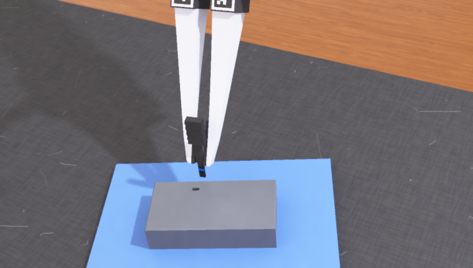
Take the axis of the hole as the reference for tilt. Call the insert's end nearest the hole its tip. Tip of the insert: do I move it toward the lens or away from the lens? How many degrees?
Toward the lens, 2.3°
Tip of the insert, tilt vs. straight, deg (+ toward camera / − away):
-2.3°
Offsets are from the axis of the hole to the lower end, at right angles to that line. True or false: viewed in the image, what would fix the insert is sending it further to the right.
False
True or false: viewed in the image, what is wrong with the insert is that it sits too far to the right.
True
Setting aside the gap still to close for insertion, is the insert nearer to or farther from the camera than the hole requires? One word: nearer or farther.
farther
